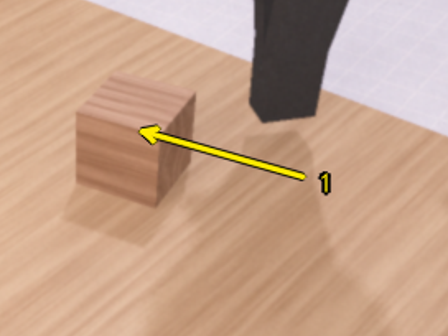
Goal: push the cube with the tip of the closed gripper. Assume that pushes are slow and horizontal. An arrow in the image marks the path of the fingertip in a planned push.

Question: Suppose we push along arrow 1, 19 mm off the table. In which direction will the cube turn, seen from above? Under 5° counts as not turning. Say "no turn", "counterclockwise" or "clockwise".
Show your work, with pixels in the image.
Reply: The push goes from (302, 176) to (142, 131).
In the image, it goes mostly left.
The center of mass is at (135, 137). Projected to the push's height, it's at (135, 129).
The push's line passes through the center of mass.
Pushing left, through the center of mass, slides it with almost no turn.
Answer: no turn
